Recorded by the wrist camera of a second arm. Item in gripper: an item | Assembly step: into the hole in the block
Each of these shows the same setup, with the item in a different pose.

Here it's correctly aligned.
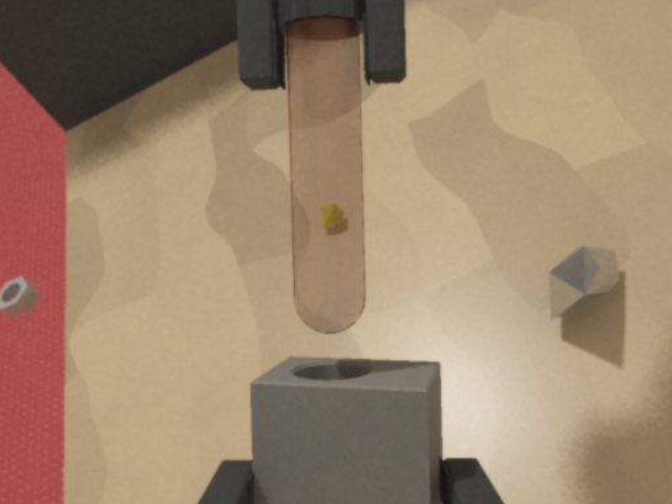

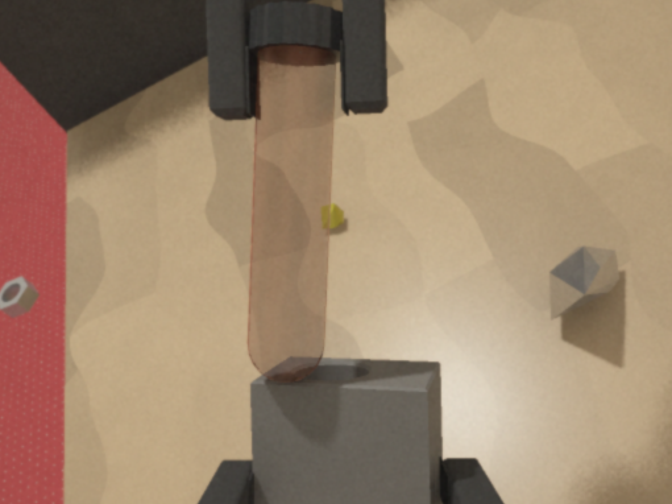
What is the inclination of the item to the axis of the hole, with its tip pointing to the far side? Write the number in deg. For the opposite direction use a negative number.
1

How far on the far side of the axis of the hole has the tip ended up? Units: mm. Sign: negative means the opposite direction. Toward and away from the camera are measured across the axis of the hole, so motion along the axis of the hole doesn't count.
-10

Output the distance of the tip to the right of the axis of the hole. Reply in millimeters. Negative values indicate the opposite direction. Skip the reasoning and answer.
-12
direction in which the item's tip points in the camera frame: [-0.04, 1.00, 0.03]

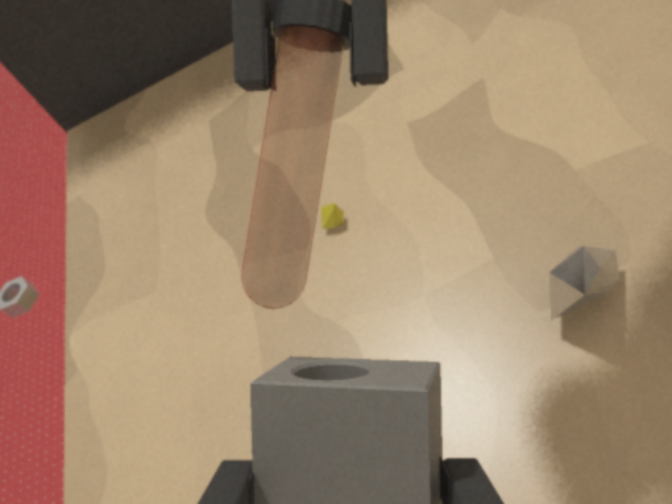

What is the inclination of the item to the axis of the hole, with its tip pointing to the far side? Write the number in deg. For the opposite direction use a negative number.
-2

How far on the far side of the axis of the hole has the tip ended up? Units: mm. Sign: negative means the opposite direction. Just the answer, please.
17

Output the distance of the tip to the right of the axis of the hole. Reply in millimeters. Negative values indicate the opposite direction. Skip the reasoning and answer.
-16
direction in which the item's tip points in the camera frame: [-0.16, 0.99, -0.03]

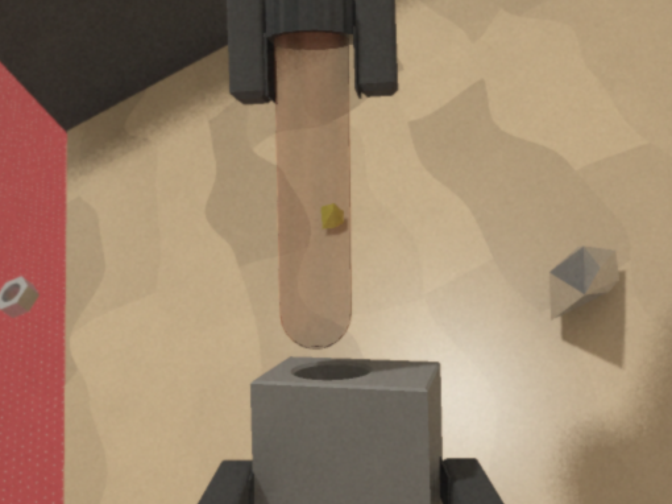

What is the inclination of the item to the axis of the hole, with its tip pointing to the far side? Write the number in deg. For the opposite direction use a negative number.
3

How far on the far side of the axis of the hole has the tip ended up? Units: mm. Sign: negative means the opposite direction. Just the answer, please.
0

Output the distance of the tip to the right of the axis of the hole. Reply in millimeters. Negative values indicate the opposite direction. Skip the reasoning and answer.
-4
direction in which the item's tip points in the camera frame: [0.01, 1.00, 0.08]

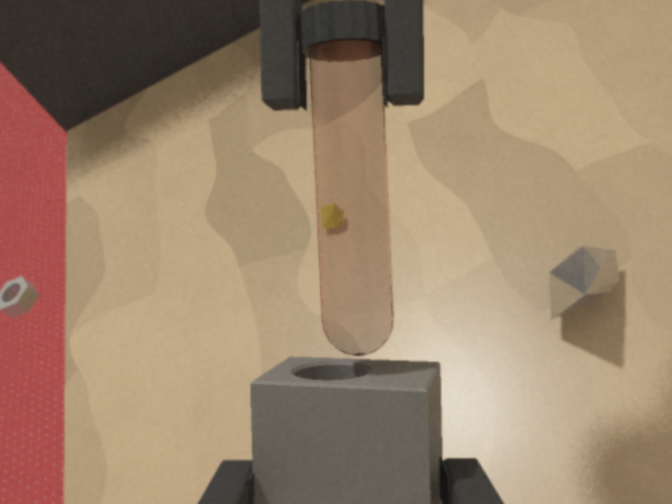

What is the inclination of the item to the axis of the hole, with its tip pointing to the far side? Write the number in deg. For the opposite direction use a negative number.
0

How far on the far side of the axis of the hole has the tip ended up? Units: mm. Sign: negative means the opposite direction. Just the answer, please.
-1

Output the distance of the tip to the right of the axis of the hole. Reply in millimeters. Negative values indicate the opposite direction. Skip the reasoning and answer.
7
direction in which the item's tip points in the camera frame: [0.05, 1.00, 0.02]

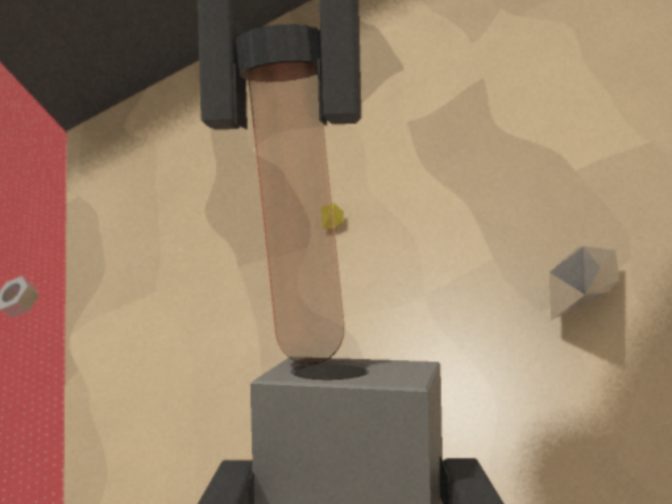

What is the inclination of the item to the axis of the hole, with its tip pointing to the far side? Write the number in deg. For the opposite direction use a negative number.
-1

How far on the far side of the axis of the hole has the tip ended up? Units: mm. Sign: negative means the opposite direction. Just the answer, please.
5

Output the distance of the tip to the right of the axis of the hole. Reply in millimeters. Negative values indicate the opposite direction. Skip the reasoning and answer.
-5
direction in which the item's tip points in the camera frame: [0.10, 0.99, 0.01]

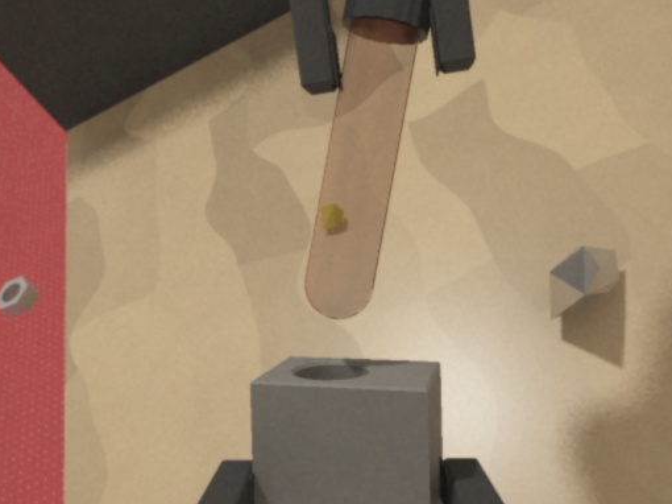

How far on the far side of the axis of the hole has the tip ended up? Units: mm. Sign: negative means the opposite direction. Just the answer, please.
7

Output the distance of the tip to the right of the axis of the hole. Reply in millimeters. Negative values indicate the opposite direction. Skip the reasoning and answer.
1
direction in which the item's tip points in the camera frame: [-0.18, 0.98, 0.02]

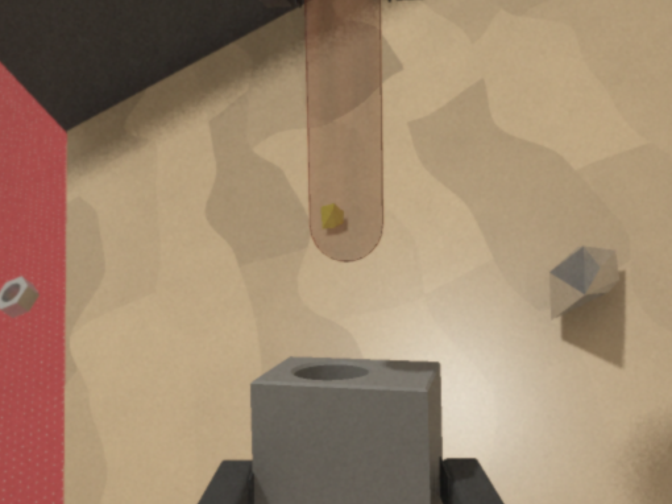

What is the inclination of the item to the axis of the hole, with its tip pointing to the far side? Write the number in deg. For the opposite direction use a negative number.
3

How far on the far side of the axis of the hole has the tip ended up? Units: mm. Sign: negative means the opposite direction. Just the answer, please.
-5

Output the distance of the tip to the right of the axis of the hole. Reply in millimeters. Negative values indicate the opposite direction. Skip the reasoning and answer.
5
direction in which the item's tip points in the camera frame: [0.02, 1.00, 0.07]
